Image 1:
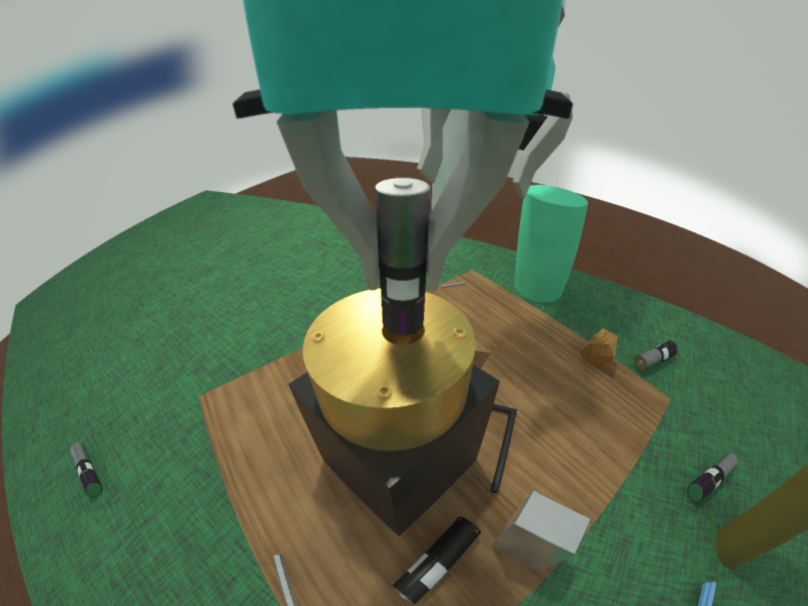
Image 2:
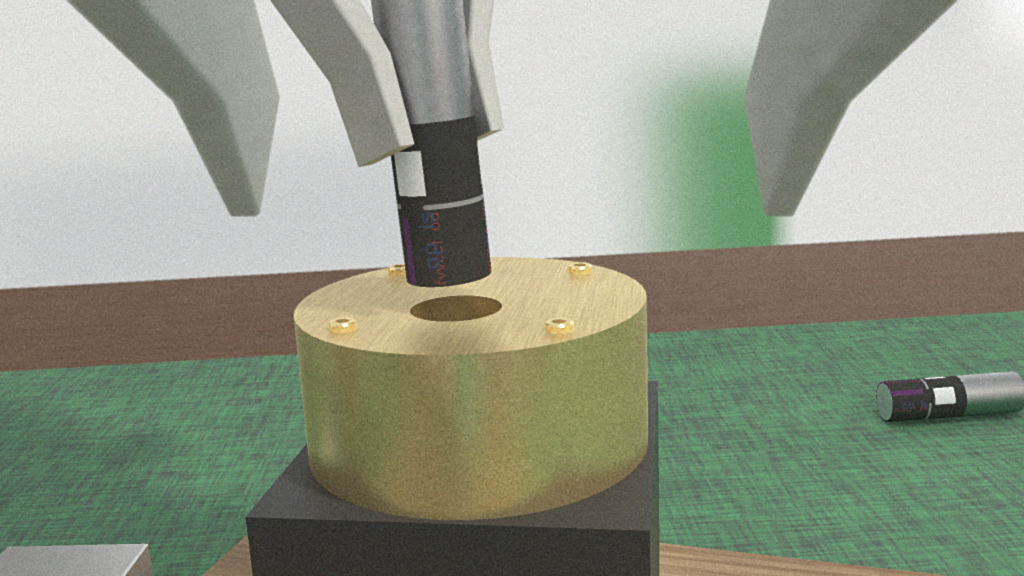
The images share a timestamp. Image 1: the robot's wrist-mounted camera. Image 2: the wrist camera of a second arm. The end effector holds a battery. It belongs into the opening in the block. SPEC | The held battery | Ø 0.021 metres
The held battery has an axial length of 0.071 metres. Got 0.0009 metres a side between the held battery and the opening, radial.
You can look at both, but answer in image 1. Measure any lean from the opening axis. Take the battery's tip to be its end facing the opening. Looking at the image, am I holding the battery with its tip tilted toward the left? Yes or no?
Yes

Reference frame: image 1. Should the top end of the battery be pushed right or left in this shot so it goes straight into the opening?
Left.

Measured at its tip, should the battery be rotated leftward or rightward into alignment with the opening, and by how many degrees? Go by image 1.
Rightward, 2°

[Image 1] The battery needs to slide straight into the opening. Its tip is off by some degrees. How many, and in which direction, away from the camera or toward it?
3 degrees, away from the camera.

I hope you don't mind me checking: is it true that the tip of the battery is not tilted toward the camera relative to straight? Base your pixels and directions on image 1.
Yes

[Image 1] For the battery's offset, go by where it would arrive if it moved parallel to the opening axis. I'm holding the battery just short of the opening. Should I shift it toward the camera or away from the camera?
I should shift it away from the camera.
